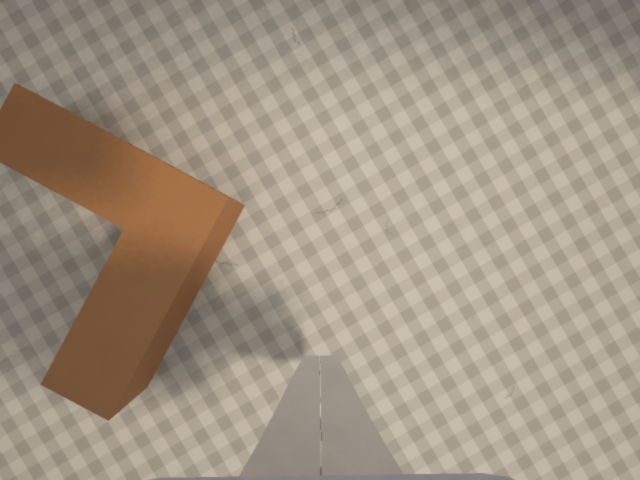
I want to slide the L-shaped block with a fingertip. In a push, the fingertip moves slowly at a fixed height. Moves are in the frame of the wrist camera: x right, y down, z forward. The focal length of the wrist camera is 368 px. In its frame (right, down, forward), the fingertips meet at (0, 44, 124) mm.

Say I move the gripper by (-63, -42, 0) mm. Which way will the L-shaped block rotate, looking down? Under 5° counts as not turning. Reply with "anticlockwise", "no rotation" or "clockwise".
no rotation

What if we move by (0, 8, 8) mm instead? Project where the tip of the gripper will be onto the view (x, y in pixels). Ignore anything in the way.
(320, 385)
